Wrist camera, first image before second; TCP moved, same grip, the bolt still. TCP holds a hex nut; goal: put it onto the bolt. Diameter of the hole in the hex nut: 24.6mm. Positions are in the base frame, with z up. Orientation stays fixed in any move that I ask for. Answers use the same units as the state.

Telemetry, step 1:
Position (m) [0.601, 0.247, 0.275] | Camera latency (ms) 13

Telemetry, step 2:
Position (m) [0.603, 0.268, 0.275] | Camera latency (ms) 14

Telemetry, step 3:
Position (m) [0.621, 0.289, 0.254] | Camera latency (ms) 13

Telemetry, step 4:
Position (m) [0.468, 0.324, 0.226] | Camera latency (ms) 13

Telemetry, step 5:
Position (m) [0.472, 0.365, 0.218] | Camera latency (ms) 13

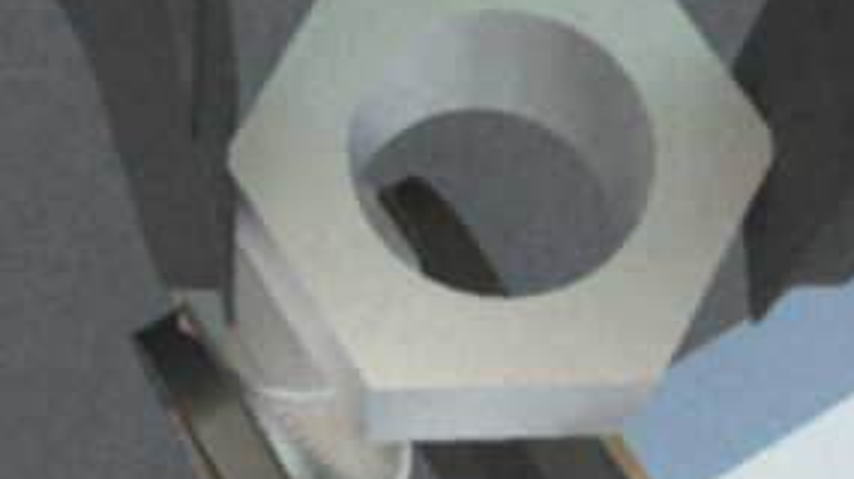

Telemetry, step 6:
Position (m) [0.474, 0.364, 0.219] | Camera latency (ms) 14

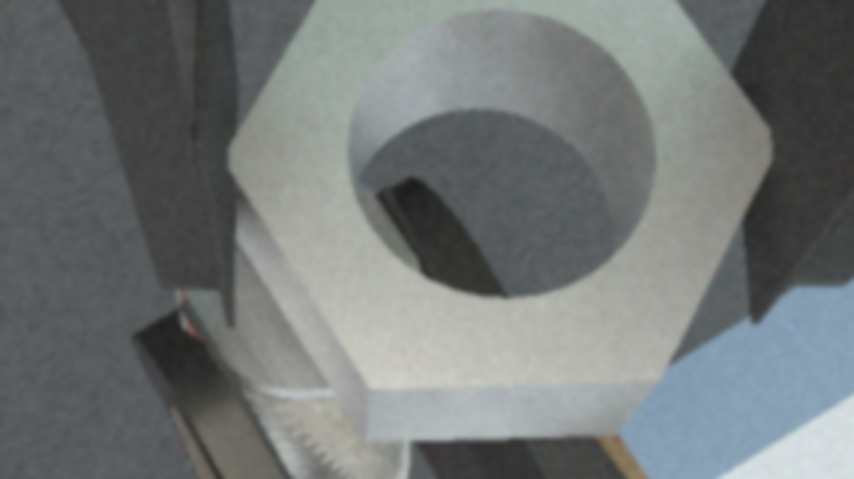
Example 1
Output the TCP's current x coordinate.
0.474
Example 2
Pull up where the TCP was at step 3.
[0.621, 0.289, 0.254]
